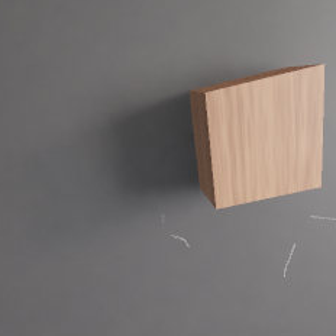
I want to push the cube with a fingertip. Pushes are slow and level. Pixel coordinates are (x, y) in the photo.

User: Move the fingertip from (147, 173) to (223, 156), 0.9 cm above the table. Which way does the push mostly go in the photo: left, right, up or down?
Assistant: right

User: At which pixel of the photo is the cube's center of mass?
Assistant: (251, 136)

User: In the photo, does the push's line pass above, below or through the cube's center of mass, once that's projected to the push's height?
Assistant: Below it

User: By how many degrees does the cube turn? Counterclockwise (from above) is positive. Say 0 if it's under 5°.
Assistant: 21
